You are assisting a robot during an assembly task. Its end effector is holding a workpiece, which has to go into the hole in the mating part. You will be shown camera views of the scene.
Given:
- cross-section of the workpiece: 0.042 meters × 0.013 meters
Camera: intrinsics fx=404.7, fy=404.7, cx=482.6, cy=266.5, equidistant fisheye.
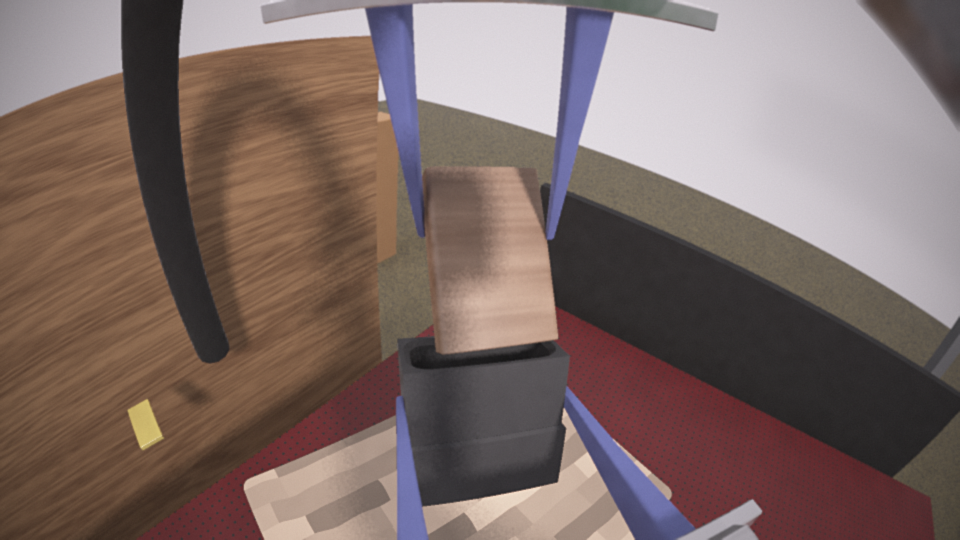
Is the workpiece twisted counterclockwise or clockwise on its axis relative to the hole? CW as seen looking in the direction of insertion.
counterclockwise
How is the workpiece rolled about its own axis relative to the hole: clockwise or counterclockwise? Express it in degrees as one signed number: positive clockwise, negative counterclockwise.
-3
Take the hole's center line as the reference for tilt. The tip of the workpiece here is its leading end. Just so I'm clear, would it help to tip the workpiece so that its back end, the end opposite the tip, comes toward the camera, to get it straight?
Yes
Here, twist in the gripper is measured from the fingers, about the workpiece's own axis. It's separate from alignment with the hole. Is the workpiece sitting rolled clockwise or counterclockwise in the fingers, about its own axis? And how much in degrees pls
counterclockwise, 17°
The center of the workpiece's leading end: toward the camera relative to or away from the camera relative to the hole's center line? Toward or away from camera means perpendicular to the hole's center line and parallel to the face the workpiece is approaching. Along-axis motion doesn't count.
toward
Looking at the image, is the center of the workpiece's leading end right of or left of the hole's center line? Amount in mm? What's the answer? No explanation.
right, 6 mm
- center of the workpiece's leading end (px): (498, 346)
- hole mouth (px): (480, 348)
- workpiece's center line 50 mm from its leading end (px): (483, 205)
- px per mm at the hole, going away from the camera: 1.2
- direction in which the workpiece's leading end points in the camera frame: [0.10, 0.99, -0.12]
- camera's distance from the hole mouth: 14.5 cm
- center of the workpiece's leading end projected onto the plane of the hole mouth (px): (498, 352)
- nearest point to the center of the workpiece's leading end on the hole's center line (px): (480, 341)
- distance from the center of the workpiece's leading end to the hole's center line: 7 mm
